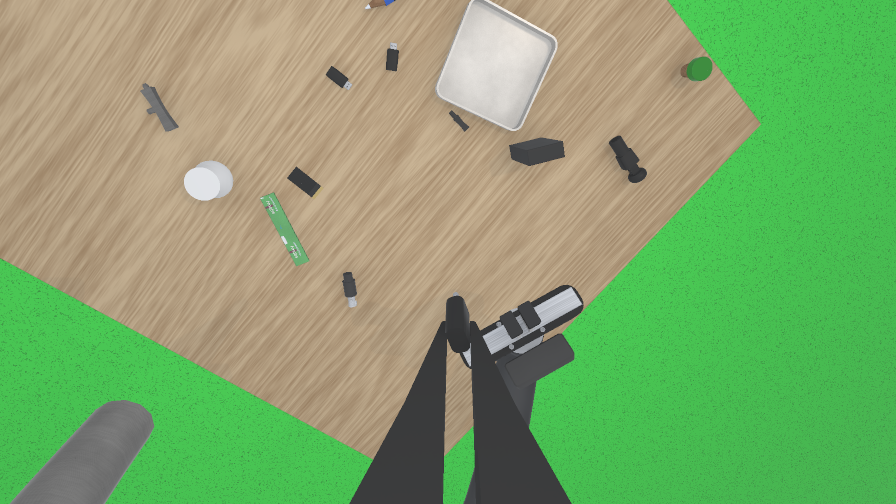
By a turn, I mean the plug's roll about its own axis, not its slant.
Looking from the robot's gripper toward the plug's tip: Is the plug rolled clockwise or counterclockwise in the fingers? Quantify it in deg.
18.8° counterclockwise

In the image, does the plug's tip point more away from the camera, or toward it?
away

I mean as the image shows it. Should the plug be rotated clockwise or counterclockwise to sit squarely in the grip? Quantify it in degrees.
18.8° clockwise
